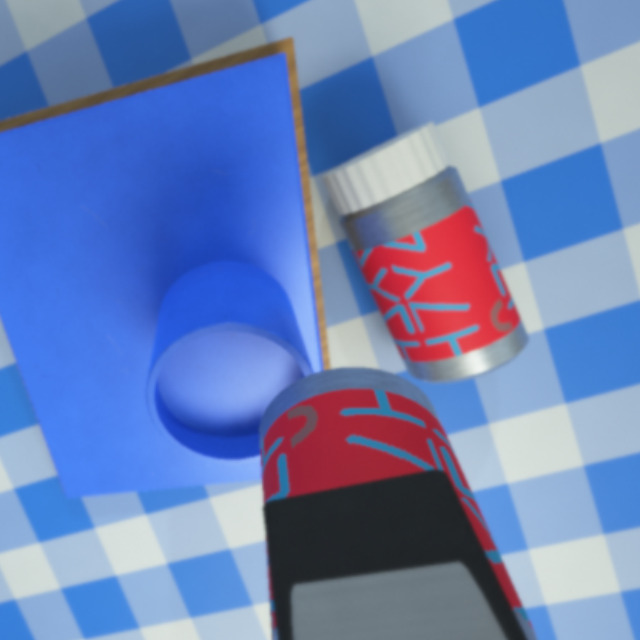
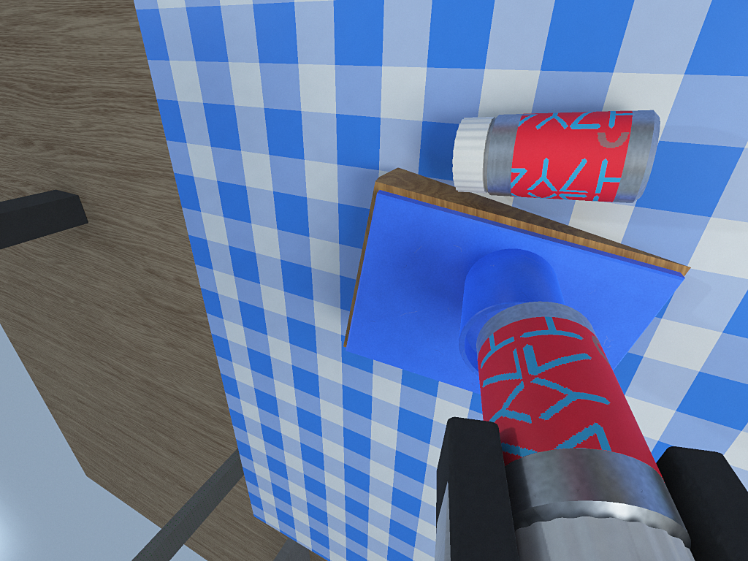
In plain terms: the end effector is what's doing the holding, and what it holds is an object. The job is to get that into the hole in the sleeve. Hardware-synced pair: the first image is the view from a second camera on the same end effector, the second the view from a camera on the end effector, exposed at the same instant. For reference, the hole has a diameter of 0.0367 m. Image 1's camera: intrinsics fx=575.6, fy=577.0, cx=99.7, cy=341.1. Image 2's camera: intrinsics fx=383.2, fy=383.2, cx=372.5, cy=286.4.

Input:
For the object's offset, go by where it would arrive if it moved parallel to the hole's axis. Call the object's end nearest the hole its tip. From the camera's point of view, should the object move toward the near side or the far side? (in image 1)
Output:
Toward the far side.

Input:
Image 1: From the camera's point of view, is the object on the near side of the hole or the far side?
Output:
The near side.

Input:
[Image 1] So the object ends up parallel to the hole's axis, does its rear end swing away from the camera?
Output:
no

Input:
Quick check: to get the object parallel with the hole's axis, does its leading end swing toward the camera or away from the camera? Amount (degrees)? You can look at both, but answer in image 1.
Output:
away, 6 degrees

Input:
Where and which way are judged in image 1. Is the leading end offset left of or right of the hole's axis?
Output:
right

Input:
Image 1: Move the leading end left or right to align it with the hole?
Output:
left

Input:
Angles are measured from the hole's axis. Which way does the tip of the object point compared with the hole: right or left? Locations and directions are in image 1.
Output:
Right

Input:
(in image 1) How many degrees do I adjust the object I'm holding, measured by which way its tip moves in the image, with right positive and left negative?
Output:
-3°
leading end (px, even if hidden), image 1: [343, 426]
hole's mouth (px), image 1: [229, 399]
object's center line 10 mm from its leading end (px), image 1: [352, 464]
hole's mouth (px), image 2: [514, 348]
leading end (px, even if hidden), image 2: [532, 340]
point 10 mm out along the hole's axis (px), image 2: [516, 366]
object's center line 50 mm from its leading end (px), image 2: [581, 525]
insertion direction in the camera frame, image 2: [0.25, -0.51, 0.82]
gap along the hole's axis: 23.2 mm
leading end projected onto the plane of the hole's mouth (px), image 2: [525, 297]
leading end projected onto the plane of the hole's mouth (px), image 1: [322, 368]
